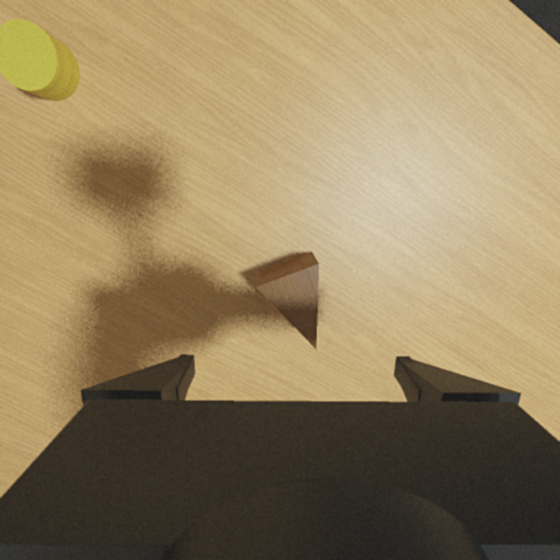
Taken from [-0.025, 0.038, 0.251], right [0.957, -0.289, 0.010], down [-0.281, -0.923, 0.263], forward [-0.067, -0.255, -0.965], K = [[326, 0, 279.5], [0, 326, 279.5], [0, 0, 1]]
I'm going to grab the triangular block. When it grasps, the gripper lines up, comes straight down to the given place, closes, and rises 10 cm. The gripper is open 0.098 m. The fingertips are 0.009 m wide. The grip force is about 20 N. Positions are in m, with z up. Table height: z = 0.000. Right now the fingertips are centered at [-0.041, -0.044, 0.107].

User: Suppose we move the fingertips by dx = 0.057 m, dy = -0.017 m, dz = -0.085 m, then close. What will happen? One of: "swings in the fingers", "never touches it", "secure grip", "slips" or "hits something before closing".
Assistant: hits something before closing
